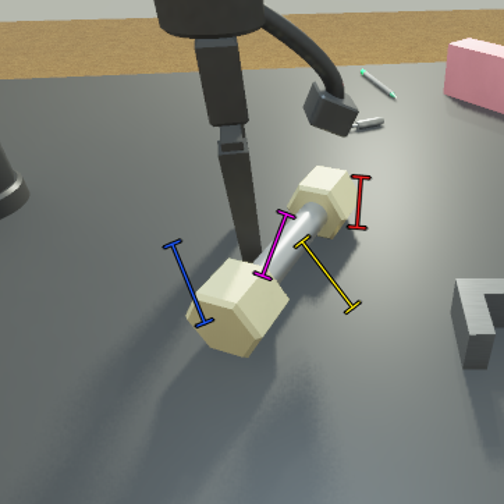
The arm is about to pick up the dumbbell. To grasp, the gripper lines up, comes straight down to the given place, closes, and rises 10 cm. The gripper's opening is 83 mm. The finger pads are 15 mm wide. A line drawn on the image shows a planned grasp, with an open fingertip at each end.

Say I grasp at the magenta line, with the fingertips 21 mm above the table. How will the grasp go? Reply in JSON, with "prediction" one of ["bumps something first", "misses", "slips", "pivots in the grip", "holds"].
{"prediction": "bumps something first"}
